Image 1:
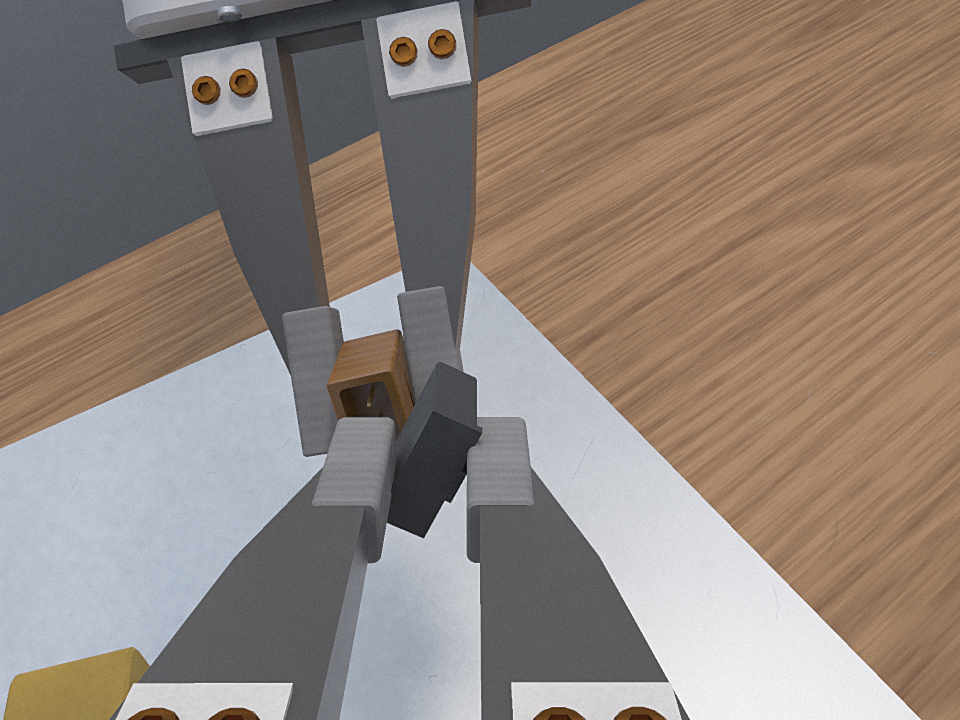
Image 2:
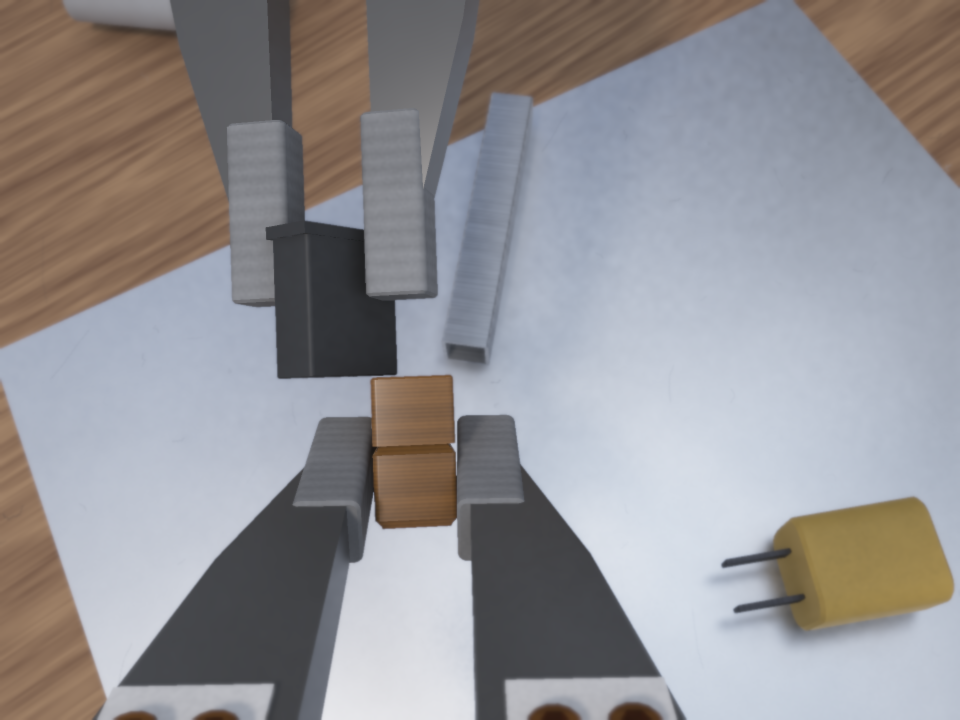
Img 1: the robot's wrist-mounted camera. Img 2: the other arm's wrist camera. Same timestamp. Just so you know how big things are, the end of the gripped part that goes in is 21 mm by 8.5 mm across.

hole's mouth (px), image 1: (376, 435)
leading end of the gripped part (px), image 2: (339, 377)

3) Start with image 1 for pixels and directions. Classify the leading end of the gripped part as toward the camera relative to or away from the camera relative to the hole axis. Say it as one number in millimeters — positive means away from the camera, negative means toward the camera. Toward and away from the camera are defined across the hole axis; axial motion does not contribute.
-6.4

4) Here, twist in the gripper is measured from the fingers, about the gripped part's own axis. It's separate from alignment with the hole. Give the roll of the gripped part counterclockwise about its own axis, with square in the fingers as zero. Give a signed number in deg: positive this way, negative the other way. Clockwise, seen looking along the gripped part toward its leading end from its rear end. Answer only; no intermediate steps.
-27
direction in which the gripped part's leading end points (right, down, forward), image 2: [0.04, 1.00, -0.03]
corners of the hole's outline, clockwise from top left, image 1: (337, 390), (384, 379), (414, 478), (369, 488)
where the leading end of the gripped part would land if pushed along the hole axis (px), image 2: (339, 378)

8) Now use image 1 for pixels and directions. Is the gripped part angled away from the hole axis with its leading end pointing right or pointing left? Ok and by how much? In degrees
0 degrees
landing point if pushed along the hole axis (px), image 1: (434, 413)

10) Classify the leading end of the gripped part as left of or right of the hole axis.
right

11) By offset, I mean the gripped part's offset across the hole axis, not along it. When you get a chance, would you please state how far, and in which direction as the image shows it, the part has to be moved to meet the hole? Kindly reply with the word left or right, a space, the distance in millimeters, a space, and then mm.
left 10.3 mm
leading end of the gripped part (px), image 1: (434, 414)

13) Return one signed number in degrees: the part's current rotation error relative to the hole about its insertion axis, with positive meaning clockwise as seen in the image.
40
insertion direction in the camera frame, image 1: [0.00, -0.36, 0.93]
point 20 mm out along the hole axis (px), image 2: (407, 259)
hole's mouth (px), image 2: (411, 376)
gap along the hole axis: 0.3 mm
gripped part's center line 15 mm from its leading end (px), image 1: (430, 450)
